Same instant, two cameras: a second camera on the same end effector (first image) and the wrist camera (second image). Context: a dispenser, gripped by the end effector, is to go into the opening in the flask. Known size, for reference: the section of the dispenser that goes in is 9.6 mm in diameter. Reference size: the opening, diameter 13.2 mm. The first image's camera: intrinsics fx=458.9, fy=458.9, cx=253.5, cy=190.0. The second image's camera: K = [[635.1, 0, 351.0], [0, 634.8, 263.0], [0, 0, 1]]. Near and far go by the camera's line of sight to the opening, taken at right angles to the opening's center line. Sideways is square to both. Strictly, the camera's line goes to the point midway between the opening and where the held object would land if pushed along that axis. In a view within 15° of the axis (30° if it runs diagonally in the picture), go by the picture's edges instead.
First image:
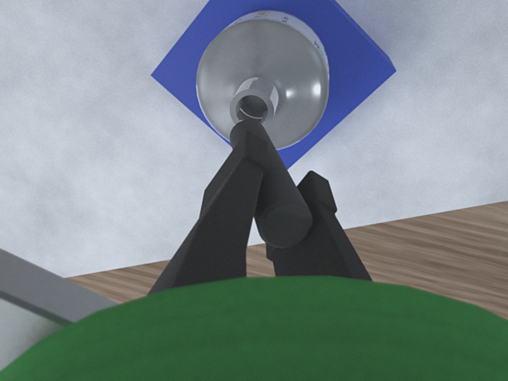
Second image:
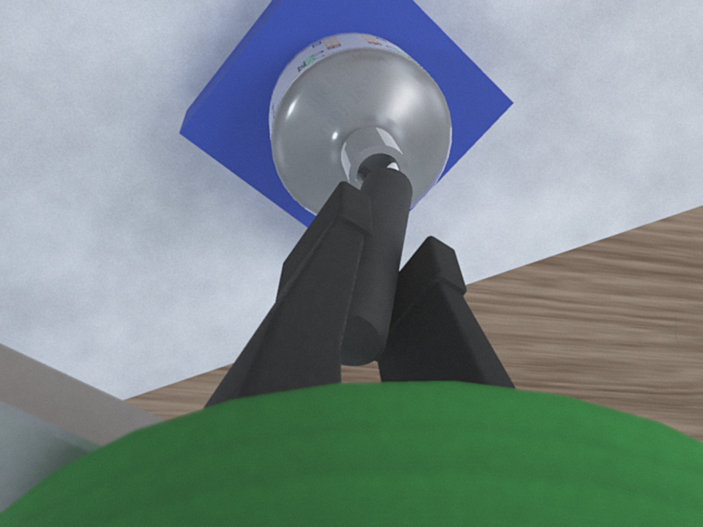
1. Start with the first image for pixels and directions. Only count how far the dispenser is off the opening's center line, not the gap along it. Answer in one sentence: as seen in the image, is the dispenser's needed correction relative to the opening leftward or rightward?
Its needed correction is rightward.
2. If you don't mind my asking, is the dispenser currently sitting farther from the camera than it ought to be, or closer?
farther
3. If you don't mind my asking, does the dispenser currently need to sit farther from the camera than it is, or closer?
closer
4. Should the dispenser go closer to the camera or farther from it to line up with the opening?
Closer
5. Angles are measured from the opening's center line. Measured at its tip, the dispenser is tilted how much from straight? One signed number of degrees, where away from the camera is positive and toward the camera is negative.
+9.1°
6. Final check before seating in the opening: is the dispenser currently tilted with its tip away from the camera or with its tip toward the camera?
It is tilted with its tip 9.1° away from the camera.
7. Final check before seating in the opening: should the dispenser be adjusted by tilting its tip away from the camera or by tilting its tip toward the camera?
It should be adjusted by tilting its tip 9.1° toward the camera.
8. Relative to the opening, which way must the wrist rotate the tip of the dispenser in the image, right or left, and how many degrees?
Right, 14.4 degrees
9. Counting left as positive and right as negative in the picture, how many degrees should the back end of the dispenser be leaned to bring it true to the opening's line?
14.4°
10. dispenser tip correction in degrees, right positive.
14.4
